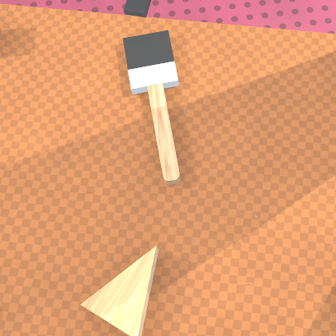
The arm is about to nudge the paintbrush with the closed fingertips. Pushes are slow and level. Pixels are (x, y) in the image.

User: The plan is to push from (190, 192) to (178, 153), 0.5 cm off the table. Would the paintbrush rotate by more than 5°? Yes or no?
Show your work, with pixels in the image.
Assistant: In the image, it goes mostly up.
The center of mass is at (155, 87).
The push's line passes through the center of mass.
Pushing up, through the center of mass, slides it with almost no turn.
Answer: No
